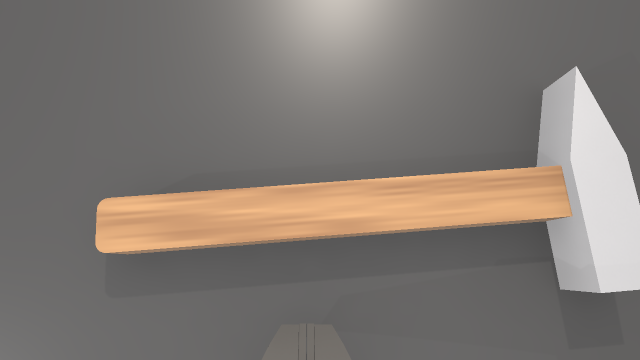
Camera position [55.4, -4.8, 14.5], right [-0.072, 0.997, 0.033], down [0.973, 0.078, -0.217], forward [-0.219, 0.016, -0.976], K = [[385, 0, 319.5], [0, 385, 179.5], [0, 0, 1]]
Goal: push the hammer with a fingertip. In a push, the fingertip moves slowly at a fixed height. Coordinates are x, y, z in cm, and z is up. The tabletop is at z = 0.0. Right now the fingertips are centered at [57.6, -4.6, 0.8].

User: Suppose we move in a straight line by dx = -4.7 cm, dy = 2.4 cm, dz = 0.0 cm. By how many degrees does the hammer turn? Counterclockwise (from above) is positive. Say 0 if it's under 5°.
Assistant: -12

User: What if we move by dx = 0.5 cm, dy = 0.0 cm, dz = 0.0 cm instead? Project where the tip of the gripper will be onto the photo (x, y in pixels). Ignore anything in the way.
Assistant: [305, 350]
